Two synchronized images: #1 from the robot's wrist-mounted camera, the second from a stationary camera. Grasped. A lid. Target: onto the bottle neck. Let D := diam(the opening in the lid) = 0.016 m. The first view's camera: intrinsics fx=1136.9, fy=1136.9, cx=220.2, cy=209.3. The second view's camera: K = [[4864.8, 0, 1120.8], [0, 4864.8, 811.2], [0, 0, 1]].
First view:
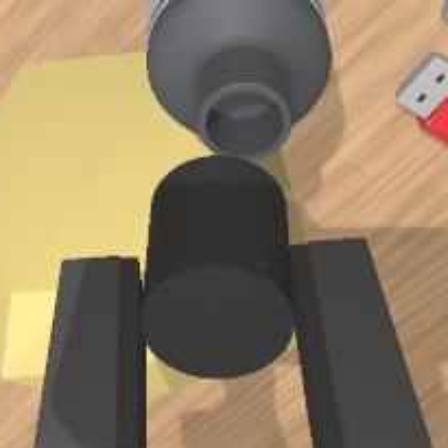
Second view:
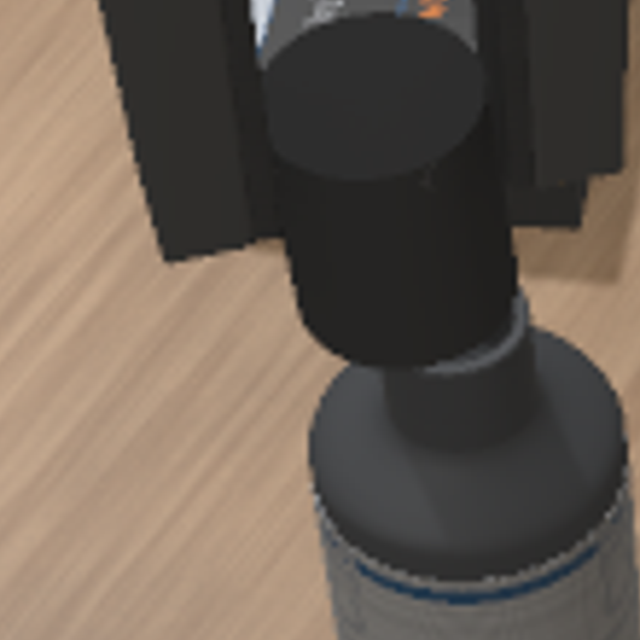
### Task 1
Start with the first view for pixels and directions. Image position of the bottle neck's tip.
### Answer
(244, 124)
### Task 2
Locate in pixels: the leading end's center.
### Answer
(218, 210)
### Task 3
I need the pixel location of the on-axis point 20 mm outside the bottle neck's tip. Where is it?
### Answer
(252, 207)
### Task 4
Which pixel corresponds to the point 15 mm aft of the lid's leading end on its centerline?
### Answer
(217, 278)
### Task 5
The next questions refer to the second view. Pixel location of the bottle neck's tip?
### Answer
(452, 315)
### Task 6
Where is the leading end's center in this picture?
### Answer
(408, 289)
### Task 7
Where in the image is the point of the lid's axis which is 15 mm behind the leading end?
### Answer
(384, 170)
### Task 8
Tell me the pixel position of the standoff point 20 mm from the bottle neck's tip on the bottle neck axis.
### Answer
(433, 163)
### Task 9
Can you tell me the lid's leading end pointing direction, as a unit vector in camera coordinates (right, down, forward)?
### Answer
[0.01, 0.59, 0.81]
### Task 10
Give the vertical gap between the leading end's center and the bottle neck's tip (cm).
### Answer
1.20
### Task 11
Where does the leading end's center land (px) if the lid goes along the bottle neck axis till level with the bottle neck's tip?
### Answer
(420, 378)
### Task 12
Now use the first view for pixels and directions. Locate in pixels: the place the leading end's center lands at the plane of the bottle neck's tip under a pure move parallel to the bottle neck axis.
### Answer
(216, 161)
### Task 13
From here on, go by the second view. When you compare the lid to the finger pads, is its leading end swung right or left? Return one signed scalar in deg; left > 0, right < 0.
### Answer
-3.6
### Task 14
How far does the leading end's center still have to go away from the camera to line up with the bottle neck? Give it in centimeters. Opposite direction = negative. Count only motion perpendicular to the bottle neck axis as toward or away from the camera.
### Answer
0.71
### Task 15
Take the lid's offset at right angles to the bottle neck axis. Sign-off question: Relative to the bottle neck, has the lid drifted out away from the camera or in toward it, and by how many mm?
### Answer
In toward the camera, 7.1 mm
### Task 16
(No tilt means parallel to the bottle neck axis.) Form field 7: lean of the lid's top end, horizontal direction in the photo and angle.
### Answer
Left, 2.4°
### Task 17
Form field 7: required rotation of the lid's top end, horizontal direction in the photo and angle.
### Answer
Right, 2.4°
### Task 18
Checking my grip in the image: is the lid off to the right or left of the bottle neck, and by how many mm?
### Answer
Left, 3.6 mm
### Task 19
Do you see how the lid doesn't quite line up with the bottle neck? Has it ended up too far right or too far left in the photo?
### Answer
It's ended up too far left.
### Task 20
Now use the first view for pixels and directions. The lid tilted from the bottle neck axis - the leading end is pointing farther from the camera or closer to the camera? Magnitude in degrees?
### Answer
1.0° farther
